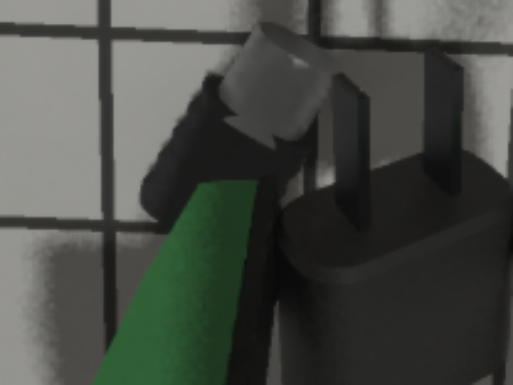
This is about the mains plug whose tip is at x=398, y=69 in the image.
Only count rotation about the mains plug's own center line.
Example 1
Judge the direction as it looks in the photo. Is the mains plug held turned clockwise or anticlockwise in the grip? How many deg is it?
anticlockwise, 31°
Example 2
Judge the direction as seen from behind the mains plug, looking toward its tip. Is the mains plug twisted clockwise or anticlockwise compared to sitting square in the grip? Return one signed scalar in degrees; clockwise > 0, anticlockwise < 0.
31
